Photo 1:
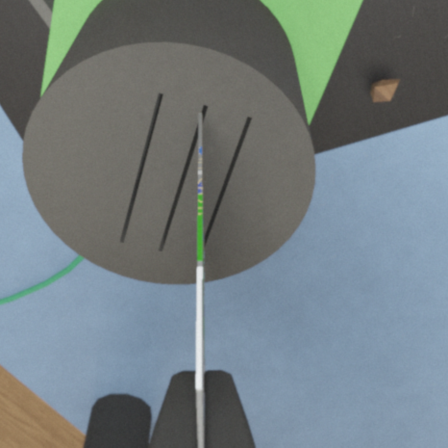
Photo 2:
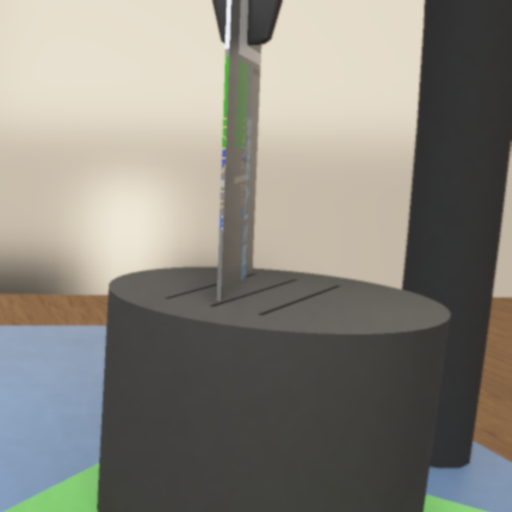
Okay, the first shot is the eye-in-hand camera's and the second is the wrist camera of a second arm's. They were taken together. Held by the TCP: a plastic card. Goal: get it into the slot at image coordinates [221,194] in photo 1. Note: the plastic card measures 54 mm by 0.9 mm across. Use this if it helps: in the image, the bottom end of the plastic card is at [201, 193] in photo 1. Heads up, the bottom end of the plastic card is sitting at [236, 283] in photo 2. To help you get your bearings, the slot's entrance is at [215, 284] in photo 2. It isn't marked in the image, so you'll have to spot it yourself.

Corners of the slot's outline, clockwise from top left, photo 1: [246, 119], [251, 120], [200, 258], [196, 257]
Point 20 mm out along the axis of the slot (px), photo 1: [220, 238]
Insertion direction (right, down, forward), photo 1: [0.01, -0.55, 0.84]
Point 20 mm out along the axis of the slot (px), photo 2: [221, 212]
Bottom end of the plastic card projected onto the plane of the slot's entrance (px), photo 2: [236, 287]
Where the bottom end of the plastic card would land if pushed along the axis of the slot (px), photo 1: [202, 191]
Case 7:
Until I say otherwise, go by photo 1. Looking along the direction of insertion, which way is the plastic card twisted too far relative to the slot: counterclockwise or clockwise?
counterclockwise
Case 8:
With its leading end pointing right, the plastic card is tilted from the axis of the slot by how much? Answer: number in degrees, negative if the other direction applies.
-2.5
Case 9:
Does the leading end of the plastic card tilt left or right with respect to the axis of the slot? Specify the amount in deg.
2.5° left
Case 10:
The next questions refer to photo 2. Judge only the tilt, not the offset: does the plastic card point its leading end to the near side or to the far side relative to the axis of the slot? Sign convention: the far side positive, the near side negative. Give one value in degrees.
-0.3
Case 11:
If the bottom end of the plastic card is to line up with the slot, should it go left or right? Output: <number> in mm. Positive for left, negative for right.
5.6
